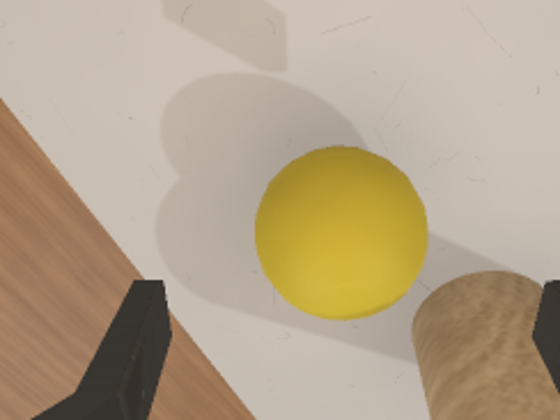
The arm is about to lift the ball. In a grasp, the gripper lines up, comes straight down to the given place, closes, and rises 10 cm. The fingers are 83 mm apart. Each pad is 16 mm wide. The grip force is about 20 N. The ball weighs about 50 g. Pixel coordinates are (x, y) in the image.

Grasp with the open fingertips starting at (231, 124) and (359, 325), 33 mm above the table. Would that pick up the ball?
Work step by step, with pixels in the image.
Way in: clear.
The fingers overlap it by 21 mm from their tips.
Width at the pads: 51 mm
Once gripped, the pads press on it about 10° from head-on.
Weight: about 50 g
Center of mass: (340, 231), 10 mm horizontally from the middle of where it's gripped
The pads can hold that.
Answer: Yes
